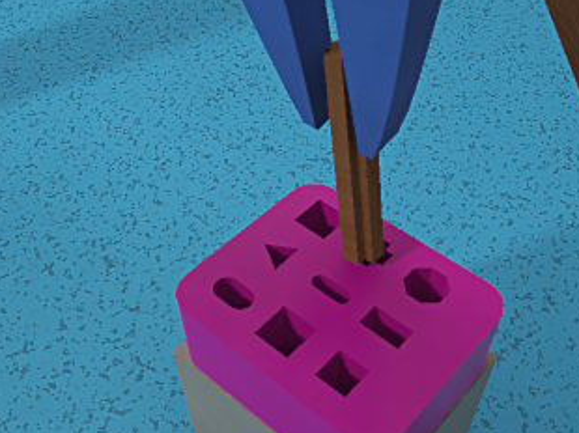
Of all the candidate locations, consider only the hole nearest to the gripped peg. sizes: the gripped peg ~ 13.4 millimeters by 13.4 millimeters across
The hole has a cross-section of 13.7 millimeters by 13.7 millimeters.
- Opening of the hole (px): (372, 250)
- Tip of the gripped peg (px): (363, 251)
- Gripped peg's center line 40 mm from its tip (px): (355, 149)
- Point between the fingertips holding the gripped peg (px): (350, 130)
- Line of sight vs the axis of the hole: 41°
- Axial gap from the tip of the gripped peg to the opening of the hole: 3.7 mm
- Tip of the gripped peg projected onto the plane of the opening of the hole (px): (362, 258)
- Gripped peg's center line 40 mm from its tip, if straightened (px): (371, 164)

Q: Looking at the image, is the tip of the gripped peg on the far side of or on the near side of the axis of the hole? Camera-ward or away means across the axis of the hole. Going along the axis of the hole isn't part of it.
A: Near side

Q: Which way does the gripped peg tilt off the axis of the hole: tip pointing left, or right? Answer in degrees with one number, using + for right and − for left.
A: +8

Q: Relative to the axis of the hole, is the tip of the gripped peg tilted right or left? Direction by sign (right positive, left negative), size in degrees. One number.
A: +8

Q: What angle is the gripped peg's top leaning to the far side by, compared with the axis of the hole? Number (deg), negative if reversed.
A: +11

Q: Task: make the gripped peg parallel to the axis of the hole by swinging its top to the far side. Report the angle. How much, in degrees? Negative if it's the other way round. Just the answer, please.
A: -11

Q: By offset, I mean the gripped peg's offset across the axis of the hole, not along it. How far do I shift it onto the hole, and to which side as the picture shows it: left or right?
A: 3.1 mm to the right

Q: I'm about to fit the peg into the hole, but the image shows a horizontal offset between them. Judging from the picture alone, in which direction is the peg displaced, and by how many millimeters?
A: Left, 3.1 mm.
